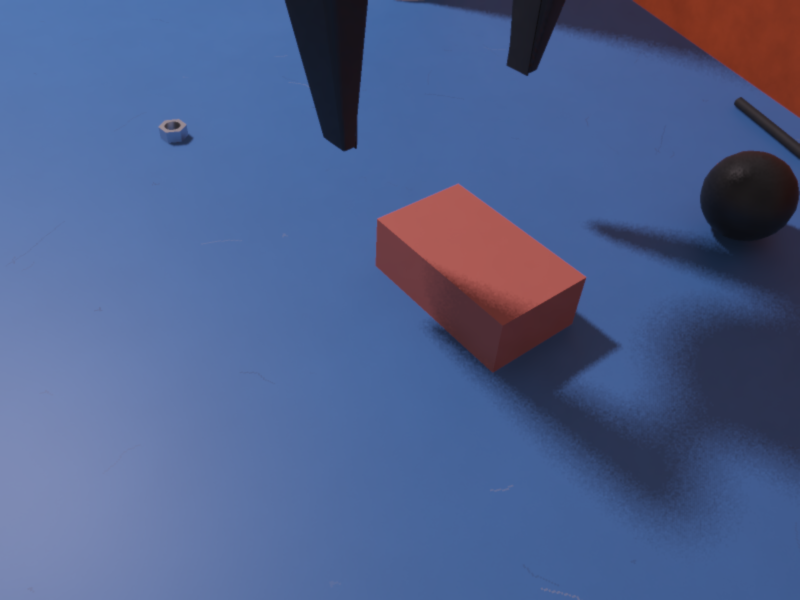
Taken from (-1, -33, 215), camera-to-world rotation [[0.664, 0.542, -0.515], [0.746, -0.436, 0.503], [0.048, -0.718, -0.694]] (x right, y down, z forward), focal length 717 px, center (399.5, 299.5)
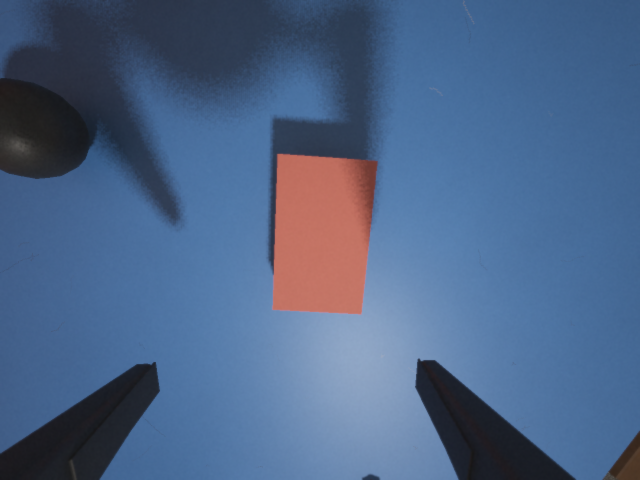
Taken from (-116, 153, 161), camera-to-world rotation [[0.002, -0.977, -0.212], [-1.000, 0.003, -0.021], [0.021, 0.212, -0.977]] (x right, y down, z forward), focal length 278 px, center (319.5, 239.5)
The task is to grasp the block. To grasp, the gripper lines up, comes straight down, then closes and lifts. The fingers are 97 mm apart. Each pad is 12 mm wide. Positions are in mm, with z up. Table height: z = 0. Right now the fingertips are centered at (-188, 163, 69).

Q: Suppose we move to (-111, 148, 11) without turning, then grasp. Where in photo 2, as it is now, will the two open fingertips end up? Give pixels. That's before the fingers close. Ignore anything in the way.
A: (231, 170) and (416, 171)

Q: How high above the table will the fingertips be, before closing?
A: 11 mm

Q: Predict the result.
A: It's held firmly, and lifts cleanly.
